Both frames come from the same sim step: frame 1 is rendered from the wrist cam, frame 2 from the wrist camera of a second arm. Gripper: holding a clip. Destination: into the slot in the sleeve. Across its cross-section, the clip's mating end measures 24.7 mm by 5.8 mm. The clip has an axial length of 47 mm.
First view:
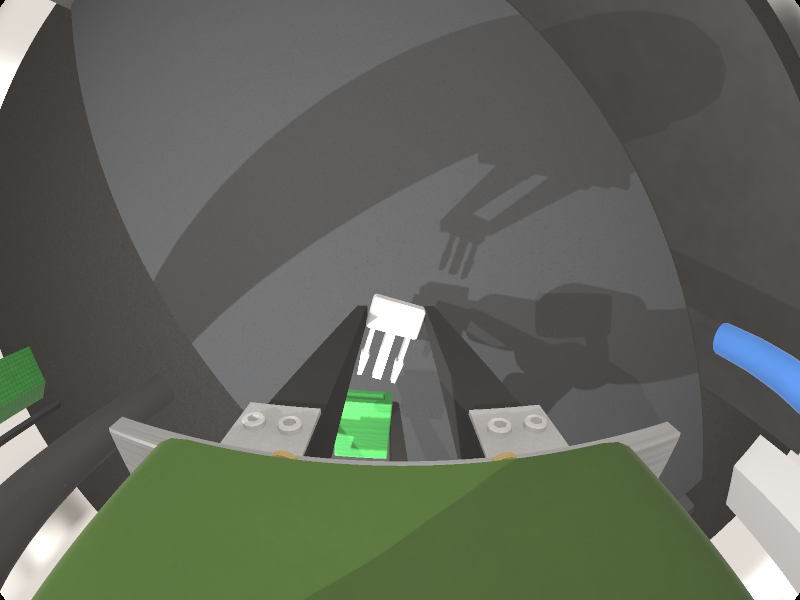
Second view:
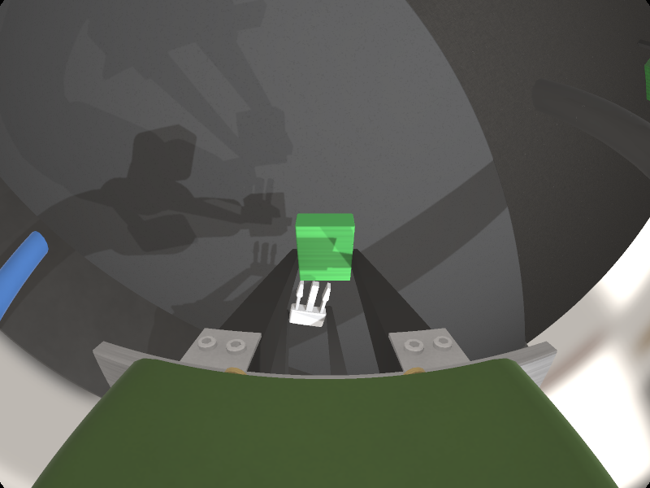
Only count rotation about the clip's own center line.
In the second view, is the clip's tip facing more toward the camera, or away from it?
Toward
